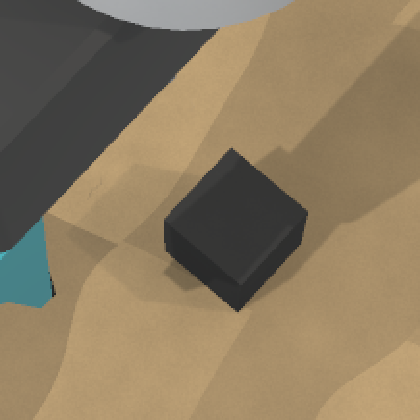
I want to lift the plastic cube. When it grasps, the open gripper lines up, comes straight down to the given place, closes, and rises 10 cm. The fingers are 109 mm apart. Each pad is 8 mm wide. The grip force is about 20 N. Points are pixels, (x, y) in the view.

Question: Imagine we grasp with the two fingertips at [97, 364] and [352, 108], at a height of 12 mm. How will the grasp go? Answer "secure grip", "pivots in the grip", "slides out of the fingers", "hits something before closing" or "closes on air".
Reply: secure grip
